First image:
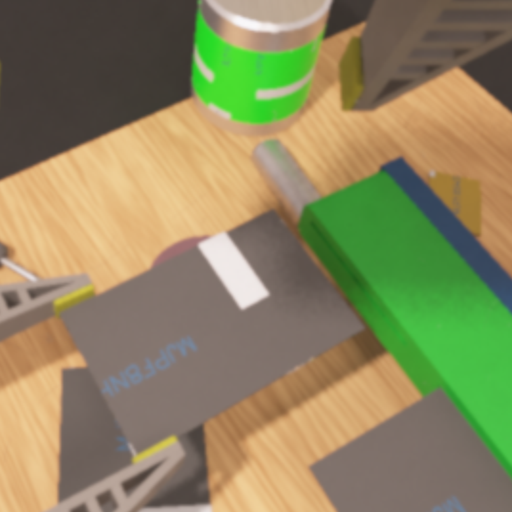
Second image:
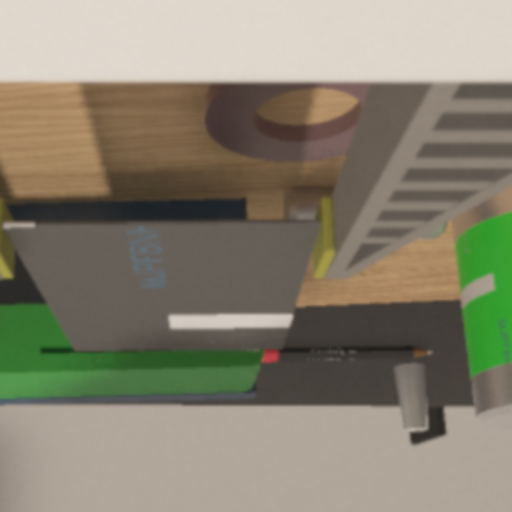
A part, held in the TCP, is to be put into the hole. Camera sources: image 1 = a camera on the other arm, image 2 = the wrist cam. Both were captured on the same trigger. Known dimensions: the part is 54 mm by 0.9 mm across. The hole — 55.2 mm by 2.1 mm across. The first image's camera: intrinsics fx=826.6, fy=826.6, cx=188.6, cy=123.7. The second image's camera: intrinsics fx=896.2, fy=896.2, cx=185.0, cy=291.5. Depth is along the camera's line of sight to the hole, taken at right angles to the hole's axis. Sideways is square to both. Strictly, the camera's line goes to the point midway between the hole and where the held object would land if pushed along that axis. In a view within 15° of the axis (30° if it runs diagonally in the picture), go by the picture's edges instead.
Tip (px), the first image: (317, 265)
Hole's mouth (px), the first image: (356, 280)
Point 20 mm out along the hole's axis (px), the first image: (309, 304)
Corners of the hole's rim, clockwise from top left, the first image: (312, 221), (406, 343), (405, 346), (311, 224)
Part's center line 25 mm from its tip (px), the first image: (258, 297)
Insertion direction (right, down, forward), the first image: [0.87, -0.34, 0.36]
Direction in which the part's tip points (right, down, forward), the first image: [0.86, -0.36, 0.37]
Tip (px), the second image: (178, 348)
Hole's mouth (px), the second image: (141, 347)
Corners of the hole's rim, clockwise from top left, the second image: (41, 346), (241, 341), (241, 348), (41, 354)
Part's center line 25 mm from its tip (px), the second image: (174, 322)
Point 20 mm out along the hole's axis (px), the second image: (137, 328)
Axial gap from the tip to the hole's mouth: 1.04 cm
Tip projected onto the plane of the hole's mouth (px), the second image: (178, 357)
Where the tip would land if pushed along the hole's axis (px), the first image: (341, 253)
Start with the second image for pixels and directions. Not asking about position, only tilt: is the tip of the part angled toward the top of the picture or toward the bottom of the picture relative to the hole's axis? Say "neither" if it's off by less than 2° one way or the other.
neither
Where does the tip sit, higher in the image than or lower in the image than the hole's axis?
Lower
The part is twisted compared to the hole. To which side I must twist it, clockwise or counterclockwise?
Counterclockwise
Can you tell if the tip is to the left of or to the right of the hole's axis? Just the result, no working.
Right
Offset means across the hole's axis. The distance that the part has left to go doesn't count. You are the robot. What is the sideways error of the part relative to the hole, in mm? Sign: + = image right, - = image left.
+10.1 mm
